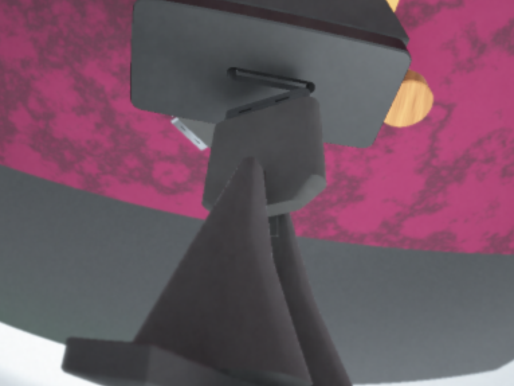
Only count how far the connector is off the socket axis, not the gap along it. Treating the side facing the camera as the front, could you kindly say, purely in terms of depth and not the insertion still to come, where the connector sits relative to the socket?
Behind it

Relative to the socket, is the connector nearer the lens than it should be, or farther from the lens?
Farther

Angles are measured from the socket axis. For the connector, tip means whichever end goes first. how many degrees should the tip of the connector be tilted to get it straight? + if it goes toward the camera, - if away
-5°

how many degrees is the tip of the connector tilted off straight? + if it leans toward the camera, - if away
+5°

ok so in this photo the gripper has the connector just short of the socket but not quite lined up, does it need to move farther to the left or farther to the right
farther to the right

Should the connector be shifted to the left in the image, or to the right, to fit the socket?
It should be shifted to the right.

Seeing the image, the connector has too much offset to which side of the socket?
The left

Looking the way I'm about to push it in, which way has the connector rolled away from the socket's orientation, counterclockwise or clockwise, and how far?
Counterclockwise, 35°.

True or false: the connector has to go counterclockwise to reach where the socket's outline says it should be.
False.
